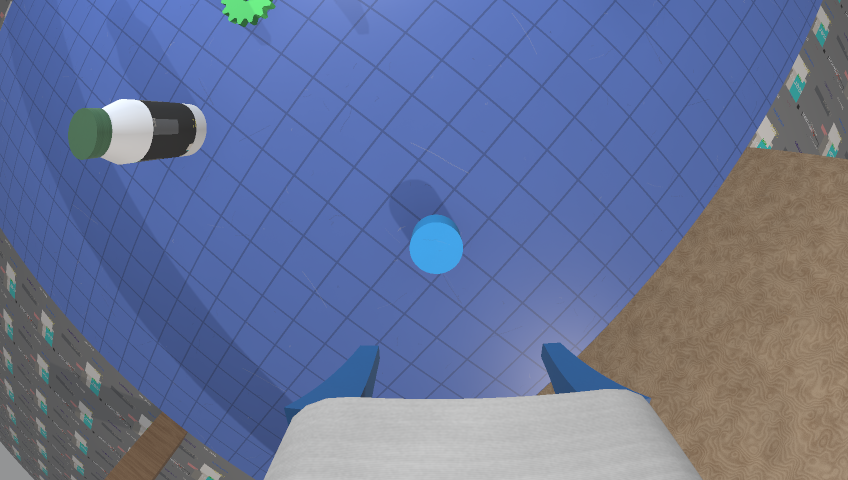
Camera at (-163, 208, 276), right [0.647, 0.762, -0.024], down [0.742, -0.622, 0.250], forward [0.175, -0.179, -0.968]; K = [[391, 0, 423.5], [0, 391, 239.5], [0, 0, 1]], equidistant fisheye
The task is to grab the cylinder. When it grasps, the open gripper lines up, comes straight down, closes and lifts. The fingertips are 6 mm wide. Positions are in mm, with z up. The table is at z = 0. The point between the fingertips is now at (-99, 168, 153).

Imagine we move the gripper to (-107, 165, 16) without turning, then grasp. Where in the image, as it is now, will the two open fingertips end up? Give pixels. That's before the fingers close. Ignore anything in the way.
(394, 243) and (481, 243)

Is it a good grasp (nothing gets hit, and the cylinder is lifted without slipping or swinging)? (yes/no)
yes
